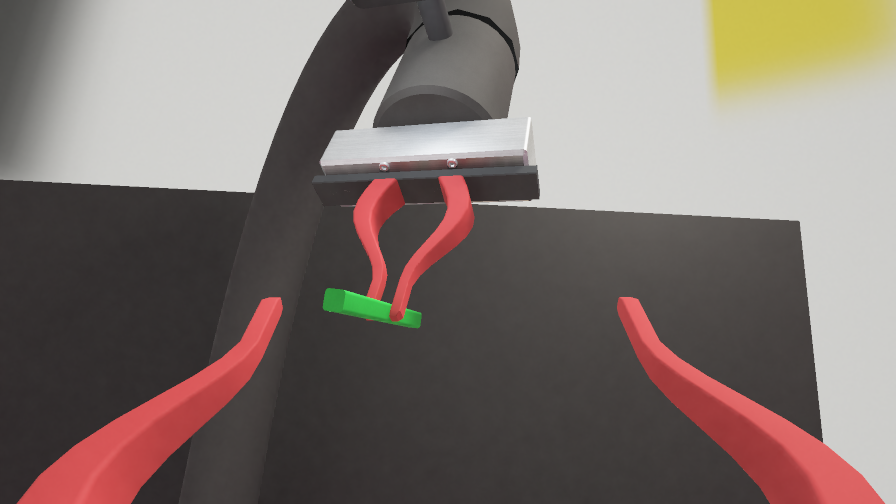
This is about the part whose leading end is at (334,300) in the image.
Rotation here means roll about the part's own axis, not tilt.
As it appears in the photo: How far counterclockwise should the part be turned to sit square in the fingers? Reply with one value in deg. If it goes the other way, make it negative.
4.6
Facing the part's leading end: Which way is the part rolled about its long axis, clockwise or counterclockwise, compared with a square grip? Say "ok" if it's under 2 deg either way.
clockwise
